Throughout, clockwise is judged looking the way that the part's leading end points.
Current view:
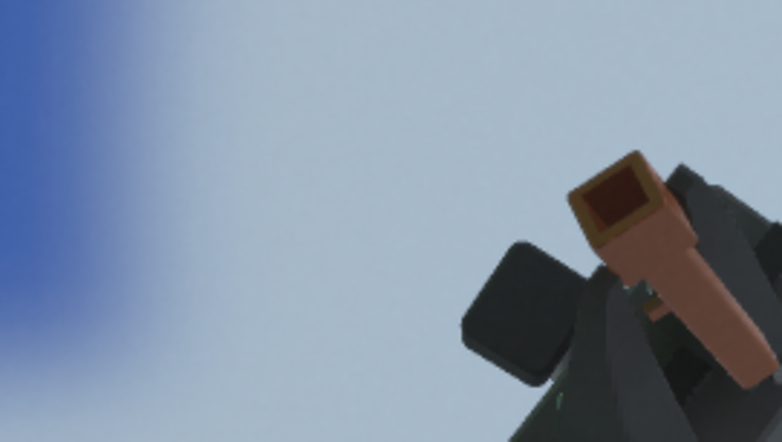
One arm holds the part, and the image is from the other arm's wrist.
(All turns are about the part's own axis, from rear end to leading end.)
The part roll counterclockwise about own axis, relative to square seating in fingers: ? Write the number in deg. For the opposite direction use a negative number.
26
